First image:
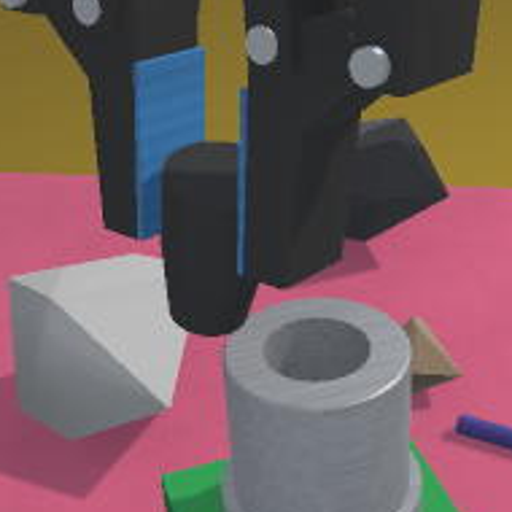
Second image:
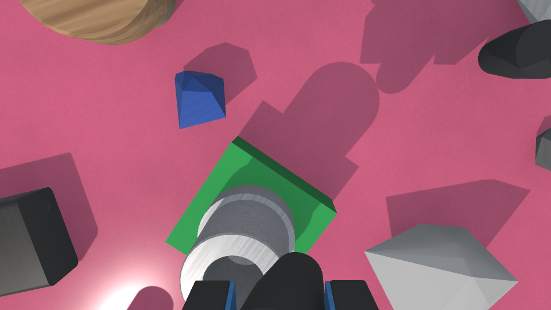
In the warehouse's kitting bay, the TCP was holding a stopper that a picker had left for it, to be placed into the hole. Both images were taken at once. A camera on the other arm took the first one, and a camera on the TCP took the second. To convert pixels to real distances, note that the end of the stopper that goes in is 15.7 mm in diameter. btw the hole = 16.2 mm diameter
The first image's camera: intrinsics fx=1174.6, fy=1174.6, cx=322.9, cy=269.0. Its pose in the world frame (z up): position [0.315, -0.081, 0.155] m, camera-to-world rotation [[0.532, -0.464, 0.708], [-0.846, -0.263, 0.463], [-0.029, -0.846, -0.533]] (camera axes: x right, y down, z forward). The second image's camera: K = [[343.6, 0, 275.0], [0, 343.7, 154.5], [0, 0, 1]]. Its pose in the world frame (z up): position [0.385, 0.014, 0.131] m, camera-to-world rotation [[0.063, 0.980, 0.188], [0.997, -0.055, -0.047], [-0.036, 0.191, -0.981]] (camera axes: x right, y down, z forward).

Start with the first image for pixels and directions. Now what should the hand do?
Swing the stopper's back end 9° to the left and 7° further from the camera, pivoting on its leading end. Shift the stopper 15.7 mm to the right and 6.3 mm nearer to the camera. Then push it straight in.
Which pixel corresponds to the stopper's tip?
[208, 310]
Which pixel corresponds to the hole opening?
[316, 348]
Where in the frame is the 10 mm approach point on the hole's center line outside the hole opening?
[314, 292]
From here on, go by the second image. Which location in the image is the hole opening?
[233, 285]
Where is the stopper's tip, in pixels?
[297, 275]
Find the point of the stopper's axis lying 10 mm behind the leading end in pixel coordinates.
[289, 300]
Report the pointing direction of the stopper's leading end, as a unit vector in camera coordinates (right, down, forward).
[0.24, -0.19, 0.95]
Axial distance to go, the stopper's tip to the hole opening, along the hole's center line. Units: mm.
4.0 mm
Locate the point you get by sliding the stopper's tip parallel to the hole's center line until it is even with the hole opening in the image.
[297, 266]
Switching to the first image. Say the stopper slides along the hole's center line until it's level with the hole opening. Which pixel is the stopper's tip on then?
[210, 331]
